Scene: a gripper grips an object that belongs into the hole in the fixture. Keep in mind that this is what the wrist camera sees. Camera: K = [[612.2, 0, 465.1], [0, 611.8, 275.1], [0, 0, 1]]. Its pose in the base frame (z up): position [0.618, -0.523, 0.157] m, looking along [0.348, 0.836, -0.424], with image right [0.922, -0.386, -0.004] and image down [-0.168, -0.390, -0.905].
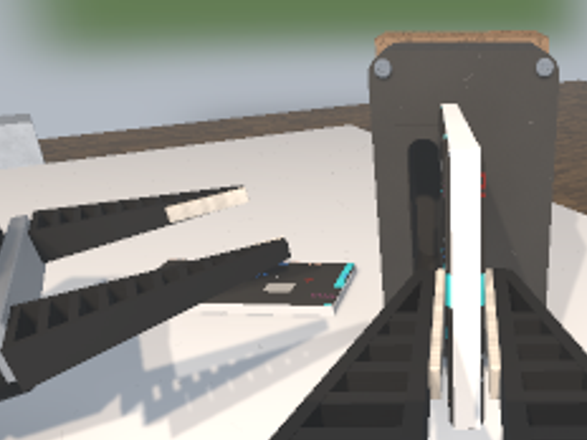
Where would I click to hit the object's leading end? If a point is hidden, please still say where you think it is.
x=450, y=183

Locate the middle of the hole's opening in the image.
x=426, y=219

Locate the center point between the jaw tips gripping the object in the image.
x=464, y=283

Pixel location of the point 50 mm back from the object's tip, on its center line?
x=454, y=215

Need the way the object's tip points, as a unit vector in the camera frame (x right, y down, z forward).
[-0.05, -0.33, 0.94]

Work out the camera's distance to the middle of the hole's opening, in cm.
23.6 cm

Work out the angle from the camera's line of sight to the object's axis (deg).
11°

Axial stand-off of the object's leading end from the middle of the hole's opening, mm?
Unclear from this far: roughly 0 to 18 mm. A closer look would help.

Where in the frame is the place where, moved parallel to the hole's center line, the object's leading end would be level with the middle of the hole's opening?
x=450, y=180

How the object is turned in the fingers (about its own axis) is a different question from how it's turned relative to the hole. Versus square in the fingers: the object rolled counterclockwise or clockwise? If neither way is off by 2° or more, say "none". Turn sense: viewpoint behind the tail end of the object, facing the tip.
none

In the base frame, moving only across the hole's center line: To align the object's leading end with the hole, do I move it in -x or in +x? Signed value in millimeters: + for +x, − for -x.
-8.9

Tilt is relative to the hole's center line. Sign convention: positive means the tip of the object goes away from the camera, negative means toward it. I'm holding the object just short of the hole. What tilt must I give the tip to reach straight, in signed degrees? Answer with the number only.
-6

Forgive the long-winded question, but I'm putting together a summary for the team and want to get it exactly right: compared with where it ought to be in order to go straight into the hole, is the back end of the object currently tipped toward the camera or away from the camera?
Toward

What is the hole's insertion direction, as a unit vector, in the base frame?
[0.37, 0.93, 0.00]

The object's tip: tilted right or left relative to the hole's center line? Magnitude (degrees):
left, 1°

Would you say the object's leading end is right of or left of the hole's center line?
right

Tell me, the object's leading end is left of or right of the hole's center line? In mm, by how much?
right, 8.2 mm

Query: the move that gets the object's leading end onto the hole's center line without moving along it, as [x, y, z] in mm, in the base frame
[-8.9, 3.5, -15.2]

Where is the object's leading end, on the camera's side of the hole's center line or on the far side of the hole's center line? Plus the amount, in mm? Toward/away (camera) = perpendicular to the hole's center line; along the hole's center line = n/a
camera's side, 16.0 mm

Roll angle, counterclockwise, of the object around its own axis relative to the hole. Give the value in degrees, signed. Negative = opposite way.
0
